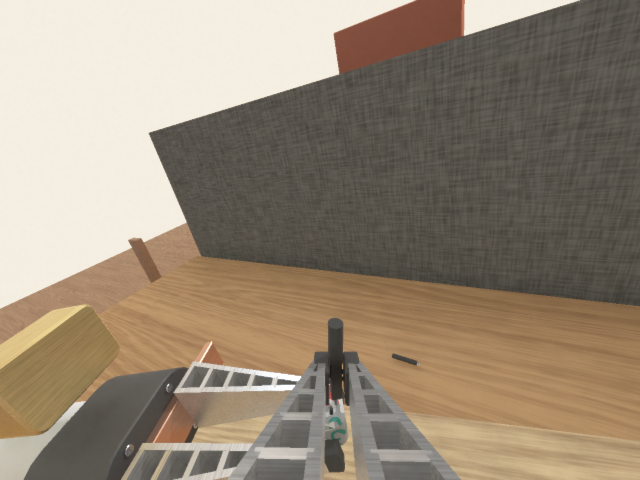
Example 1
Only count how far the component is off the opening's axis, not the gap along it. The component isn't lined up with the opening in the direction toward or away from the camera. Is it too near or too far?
Too far

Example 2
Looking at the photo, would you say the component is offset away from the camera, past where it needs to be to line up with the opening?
Yes

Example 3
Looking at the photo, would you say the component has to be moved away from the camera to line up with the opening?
No

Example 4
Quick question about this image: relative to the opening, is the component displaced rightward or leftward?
It's displaced rightward.

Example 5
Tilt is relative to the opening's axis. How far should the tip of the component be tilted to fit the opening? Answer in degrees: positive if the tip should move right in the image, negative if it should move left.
+9°

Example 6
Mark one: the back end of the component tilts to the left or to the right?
right

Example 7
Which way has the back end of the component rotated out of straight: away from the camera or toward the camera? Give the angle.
Away from the camera, 5°
